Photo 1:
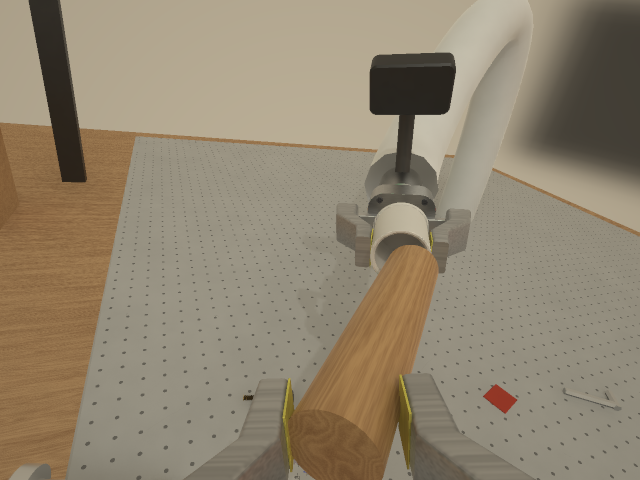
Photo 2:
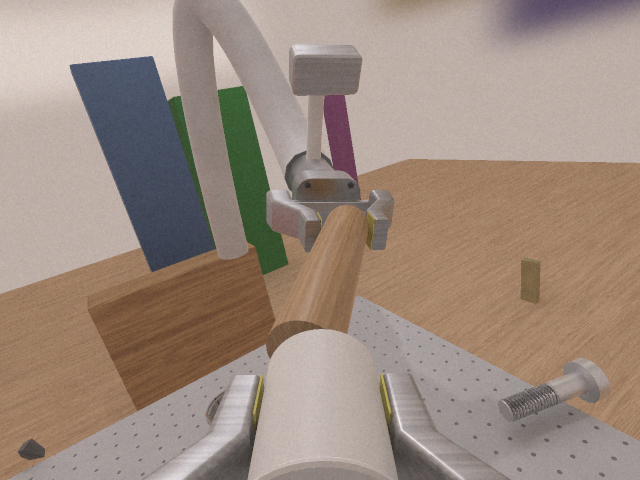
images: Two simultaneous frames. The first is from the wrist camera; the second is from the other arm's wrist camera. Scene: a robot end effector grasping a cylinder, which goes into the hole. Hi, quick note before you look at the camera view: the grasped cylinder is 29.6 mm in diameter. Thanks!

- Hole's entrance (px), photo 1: [400, 258]
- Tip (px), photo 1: [412, 268]
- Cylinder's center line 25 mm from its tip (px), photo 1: [403, 287]
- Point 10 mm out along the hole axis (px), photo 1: [400, 265]
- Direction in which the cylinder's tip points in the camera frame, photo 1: [0.39, -0.35, 0.85]
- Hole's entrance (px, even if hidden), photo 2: [321, 372]
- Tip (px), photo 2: [303, 352]
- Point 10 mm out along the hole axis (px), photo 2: [321, 353]
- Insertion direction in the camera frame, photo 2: [0.01, 0.38, -0.93]
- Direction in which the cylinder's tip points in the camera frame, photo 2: [-0.19, 0.42, -0.88]
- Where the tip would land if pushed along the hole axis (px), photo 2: [302, 374]
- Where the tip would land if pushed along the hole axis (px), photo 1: [411, 259]
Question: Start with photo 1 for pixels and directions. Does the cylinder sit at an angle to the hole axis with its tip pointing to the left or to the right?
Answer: Right
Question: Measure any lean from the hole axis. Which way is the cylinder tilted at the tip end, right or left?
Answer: Right
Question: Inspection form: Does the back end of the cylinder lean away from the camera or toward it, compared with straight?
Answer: The back end leans 4° toward the camera.
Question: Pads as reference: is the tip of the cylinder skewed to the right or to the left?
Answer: Right
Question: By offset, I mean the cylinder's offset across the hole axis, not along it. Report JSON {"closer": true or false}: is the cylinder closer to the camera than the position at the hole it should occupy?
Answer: {"closer": false}
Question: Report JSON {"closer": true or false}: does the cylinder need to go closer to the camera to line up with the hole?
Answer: {"closer": true}
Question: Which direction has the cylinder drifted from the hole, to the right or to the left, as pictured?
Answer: It has drifted to the right.
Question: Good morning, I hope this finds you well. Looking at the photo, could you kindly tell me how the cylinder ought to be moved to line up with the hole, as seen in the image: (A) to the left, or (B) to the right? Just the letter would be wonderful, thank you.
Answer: A
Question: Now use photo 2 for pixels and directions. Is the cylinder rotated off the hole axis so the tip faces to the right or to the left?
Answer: Left
